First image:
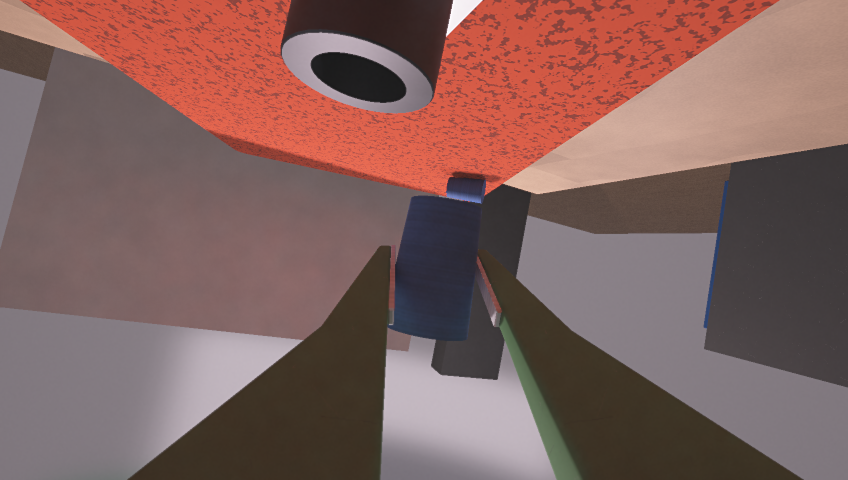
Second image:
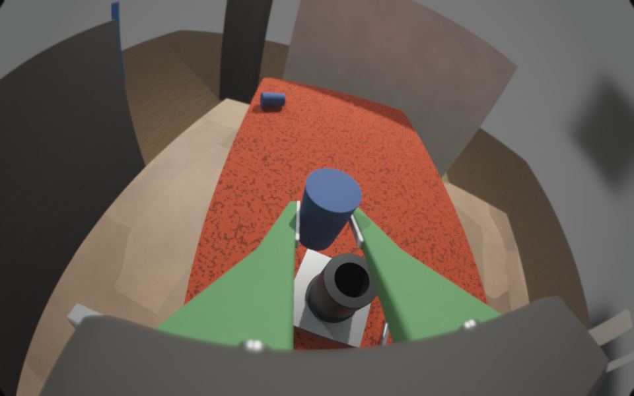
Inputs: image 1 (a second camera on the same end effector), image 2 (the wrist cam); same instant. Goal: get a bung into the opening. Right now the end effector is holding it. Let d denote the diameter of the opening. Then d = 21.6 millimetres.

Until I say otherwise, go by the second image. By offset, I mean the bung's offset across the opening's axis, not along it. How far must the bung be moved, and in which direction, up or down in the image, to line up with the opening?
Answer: 15 mm down
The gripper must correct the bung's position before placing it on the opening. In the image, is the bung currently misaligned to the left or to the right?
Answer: To the left
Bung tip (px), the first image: [446, 204]
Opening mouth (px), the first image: [359, 80]
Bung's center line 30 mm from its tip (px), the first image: [427, 316]
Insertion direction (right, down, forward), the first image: [0.19, -0.98, 0.06]
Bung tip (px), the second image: [315, 233]
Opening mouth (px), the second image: [352, 279]
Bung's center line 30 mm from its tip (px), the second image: [331, 194]
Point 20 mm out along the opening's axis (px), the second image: [367, 265]
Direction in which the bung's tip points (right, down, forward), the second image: [-0.22, 0.63, 0.75]
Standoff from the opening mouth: 21 mm
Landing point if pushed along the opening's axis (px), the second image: [306, 252]
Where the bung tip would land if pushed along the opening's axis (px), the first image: [461, 129]
